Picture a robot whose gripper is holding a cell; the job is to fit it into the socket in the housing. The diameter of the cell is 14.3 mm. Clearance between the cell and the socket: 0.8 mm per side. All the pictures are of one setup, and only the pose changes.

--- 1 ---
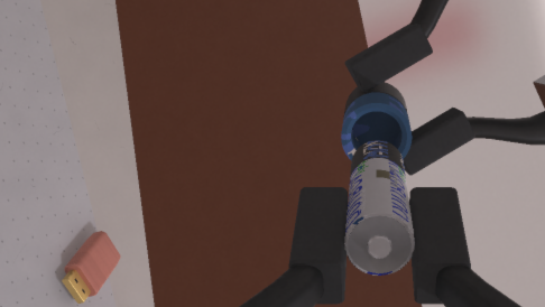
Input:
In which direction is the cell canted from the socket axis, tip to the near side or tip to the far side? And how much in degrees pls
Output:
0°

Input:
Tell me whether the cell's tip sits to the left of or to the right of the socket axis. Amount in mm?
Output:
0.0 mm

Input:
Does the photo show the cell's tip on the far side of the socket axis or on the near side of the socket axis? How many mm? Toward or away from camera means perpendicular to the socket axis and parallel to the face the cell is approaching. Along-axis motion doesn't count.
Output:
0.0 mm

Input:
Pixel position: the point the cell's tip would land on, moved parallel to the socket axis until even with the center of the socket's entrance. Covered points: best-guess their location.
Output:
(376, 137)

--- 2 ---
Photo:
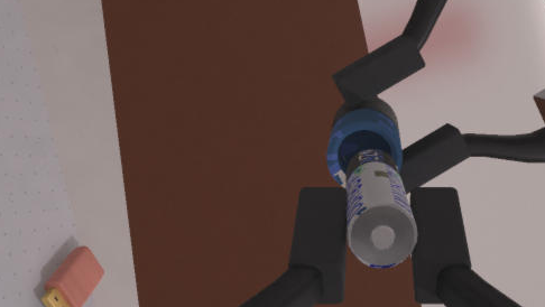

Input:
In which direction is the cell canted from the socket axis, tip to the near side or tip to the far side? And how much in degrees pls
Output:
Far side, 5°

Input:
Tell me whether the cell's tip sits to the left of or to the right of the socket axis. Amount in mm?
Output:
Right, 2.1 mm

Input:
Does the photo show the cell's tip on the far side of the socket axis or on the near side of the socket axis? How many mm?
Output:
Far side, 1.2 mm

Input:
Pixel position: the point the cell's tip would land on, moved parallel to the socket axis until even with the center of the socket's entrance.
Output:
(371, 162)

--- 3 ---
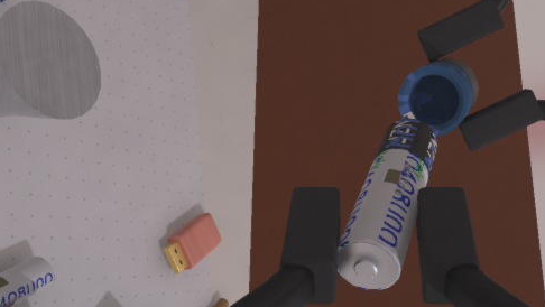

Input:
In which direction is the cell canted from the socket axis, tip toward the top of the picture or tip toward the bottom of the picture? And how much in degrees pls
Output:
Up, 20°

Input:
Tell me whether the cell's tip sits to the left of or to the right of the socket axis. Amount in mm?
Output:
Left, 0.6 mm

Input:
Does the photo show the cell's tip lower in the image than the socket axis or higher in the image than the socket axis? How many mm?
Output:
Lower, 6.4 mm

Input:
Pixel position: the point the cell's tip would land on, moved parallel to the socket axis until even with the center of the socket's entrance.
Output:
(430, 121)

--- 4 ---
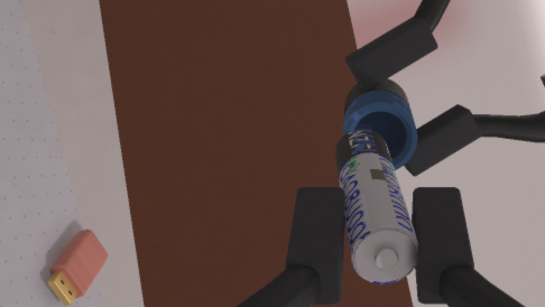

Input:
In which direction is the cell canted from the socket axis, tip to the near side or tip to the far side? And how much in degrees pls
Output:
Near side, 6°

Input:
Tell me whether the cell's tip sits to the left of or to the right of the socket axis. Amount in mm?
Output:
Left, 5.6 mm

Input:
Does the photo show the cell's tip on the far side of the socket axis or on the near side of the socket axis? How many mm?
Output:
Near side, 1.8 mm

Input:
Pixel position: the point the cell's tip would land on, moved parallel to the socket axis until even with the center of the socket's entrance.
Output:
(360, 134)
